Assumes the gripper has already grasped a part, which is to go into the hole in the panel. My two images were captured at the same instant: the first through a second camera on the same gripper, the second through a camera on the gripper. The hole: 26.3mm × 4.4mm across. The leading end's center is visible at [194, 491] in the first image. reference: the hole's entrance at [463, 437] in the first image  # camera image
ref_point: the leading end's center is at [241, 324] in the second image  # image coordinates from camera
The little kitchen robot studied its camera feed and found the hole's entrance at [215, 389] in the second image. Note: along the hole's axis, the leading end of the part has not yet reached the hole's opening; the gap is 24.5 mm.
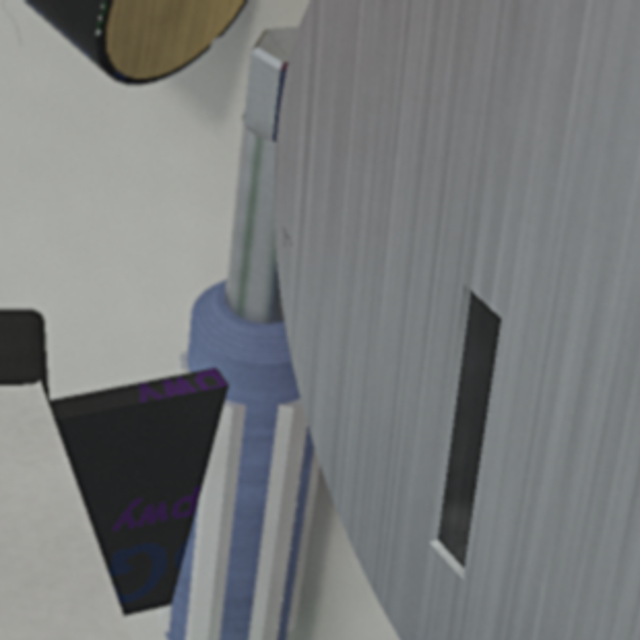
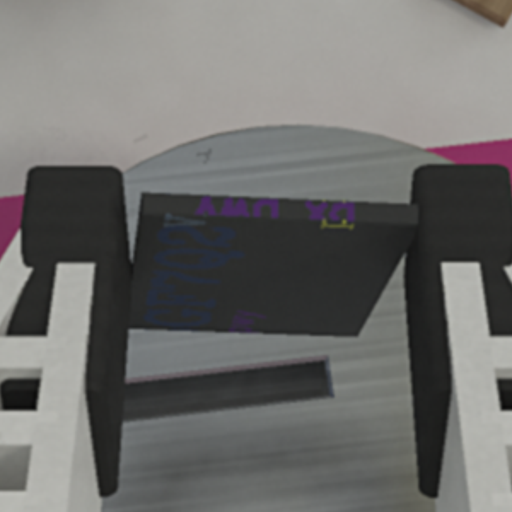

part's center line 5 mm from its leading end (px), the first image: [137, 504]
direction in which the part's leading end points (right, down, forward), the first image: [0.94, -0.20, 0.29]
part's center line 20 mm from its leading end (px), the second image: [264, 257]
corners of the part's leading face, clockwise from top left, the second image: [125, 310], [356, 318], [357, 338], [125, 329]
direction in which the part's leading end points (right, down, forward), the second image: [-0.10, 0.35, 0.93]
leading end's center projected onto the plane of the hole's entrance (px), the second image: [244, 387]
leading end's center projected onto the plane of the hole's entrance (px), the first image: [468, 405]

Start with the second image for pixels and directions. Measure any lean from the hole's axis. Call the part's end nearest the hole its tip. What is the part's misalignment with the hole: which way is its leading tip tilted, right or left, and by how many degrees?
Left, 7 degrees

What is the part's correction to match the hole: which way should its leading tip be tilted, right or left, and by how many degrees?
Right, 7 degrees

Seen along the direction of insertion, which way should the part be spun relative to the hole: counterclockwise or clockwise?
It should be spun counterclockwise.

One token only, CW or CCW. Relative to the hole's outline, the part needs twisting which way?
CCW

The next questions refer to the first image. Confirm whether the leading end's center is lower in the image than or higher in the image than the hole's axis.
higher

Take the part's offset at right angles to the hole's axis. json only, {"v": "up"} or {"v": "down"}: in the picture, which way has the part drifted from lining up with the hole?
{"v": "up"}
